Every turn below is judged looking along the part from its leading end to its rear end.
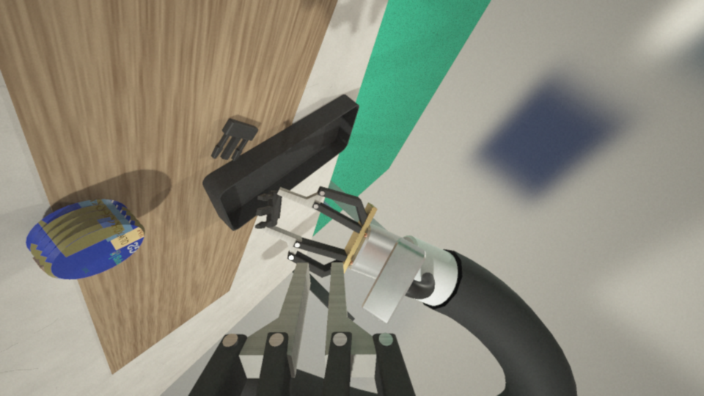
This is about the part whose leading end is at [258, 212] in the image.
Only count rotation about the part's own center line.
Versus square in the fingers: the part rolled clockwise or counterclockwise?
counterclockwise

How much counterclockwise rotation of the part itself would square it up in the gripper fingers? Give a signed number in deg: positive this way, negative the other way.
-19
